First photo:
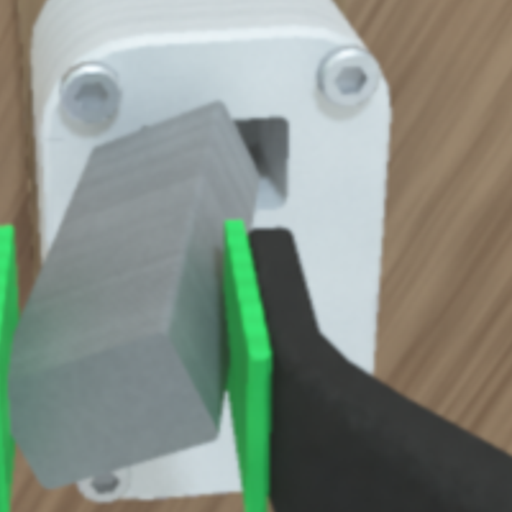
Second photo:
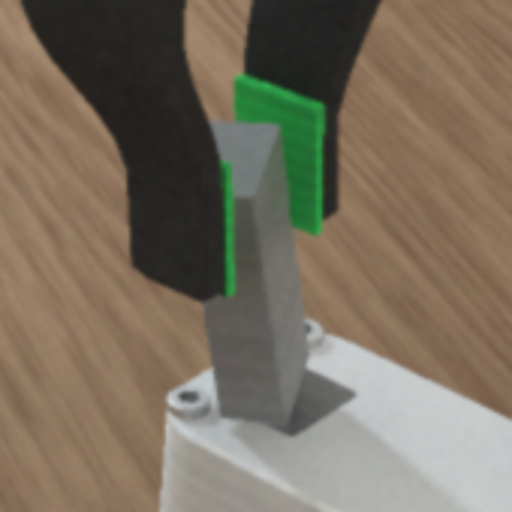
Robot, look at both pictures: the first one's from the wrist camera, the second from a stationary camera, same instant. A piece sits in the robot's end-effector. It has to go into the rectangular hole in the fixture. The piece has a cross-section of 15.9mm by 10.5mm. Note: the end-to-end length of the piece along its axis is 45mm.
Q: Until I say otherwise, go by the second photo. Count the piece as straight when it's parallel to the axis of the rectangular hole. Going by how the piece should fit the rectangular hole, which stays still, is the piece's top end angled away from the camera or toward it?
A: The top end is angled 11.9 degrees toward the camera.

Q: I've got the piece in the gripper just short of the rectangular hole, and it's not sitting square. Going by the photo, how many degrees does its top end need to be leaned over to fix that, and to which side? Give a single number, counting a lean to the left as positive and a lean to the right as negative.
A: -9.8°

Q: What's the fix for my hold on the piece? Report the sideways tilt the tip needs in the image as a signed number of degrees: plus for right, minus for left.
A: -9.8°

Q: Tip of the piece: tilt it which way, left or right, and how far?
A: 9.8° to the left

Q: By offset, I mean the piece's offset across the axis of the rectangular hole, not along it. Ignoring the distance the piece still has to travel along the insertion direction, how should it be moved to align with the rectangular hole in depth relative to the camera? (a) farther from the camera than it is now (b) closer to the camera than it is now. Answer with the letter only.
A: a

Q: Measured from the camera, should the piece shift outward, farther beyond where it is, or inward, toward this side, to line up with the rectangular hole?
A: Outward

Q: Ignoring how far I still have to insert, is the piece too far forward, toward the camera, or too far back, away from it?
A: It's too far forward.

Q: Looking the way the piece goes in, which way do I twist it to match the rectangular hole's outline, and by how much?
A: Clockwise, 24.8°

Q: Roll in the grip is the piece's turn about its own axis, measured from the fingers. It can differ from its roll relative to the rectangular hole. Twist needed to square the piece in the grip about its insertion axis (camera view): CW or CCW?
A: CW

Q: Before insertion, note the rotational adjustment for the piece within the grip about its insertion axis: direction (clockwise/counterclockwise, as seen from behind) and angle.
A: Clockwise, 24.7°

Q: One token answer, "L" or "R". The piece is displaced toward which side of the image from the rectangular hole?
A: L

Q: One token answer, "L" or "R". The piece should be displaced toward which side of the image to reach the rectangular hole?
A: R
